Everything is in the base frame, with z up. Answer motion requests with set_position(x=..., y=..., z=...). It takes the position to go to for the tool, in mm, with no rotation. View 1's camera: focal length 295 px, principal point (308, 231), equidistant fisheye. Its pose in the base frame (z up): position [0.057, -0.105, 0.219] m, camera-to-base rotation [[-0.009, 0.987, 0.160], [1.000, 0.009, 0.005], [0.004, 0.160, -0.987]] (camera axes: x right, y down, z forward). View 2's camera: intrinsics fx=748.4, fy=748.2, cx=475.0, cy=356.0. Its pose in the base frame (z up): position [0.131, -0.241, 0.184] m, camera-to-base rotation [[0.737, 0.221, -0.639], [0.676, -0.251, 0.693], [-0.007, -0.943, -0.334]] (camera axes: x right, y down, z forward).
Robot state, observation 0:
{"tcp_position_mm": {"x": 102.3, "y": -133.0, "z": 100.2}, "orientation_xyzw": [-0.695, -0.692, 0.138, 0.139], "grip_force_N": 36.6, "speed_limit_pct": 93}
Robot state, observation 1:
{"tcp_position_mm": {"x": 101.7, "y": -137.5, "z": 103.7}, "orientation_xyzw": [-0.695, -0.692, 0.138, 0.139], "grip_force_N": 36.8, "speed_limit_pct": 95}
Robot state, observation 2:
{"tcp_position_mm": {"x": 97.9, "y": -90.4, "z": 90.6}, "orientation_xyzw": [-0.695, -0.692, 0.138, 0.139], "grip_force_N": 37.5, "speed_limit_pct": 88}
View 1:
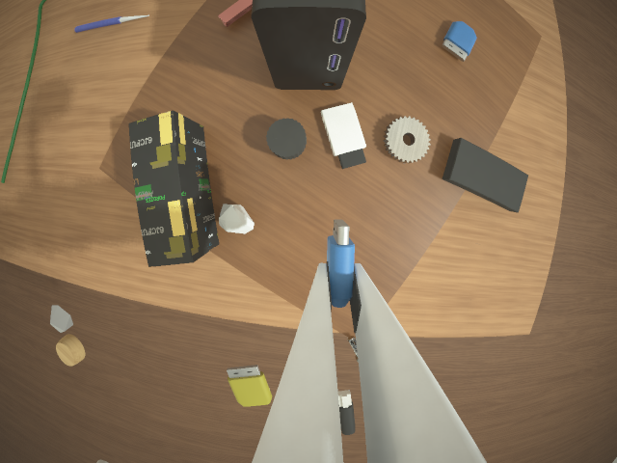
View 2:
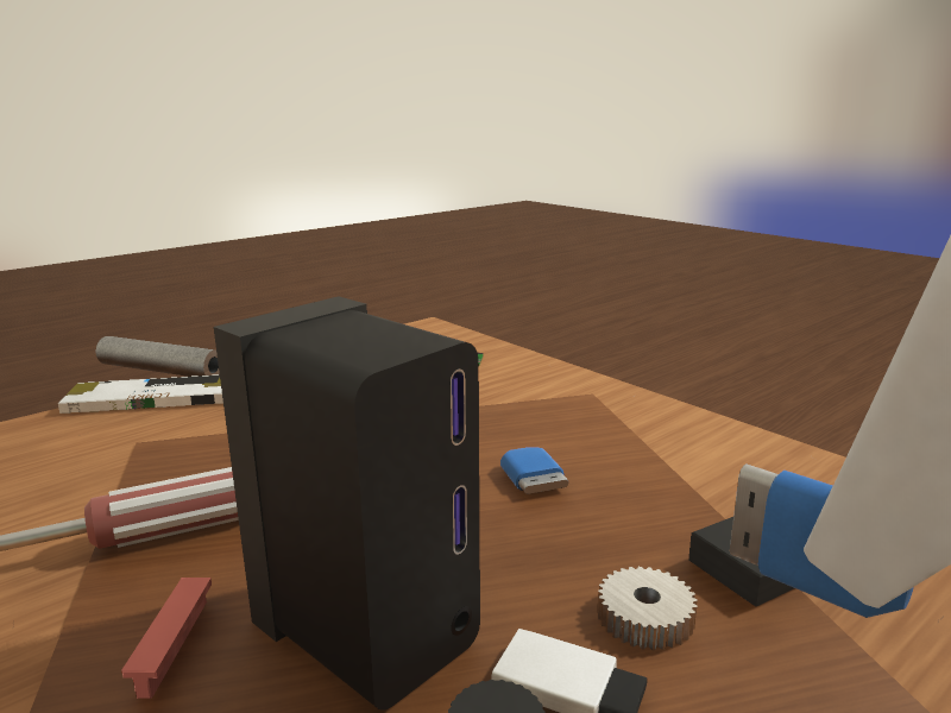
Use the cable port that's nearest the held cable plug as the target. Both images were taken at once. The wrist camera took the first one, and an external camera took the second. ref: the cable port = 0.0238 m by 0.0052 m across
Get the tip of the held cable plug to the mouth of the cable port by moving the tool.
set_position(x=9.0, y=-90.4, z=90.5)
